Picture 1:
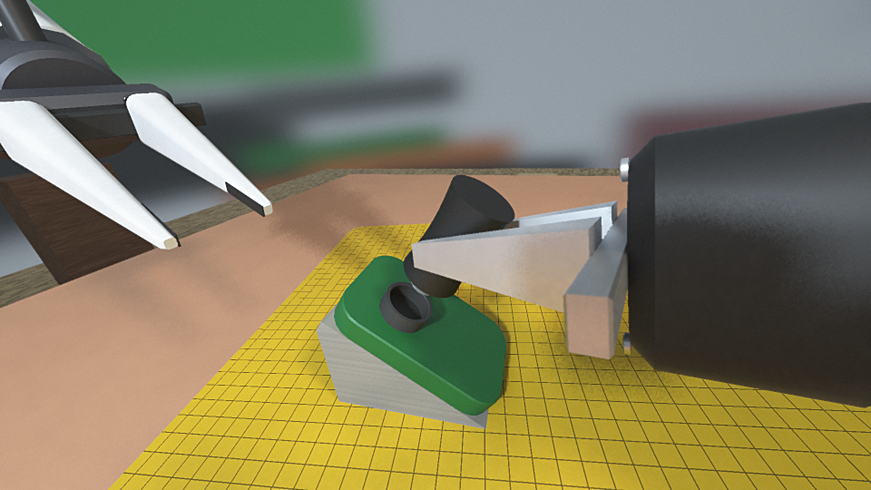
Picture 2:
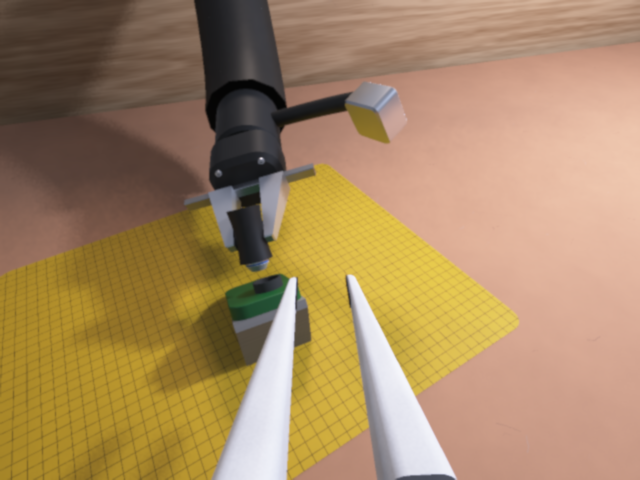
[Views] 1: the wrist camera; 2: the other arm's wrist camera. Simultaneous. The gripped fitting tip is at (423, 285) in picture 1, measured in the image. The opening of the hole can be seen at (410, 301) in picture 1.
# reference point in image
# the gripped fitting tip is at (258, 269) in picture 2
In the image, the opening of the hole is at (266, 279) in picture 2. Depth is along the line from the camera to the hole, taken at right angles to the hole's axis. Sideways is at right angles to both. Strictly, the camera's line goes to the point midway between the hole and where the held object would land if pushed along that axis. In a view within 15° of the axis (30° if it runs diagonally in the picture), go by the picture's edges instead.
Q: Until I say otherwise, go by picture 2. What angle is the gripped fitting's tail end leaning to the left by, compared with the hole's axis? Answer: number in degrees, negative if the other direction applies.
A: -2
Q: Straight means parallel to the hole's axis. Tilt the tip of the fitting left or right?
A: Right
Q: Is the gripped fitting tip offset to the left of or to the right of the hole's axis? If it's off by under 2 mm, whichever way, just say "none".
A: Left
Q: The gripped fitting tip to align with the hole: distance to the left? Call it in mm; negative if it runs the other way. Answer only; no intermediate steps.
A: -3
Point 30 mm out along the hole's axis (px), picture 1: (447, 248)
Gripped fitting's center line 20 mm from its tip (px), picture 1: (447, 250)
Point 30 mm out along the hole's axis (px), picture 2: (254, 238)
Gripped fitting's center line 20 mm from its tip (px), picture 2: (251, 242)
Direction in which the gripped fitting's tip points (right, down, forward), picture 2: [0.22, 0.97, 0.13]
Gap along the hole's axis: 8 mm
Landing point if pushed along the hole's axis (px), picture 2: (262, 280)
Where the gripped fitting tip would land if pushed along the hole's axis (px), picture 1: (414, 297)
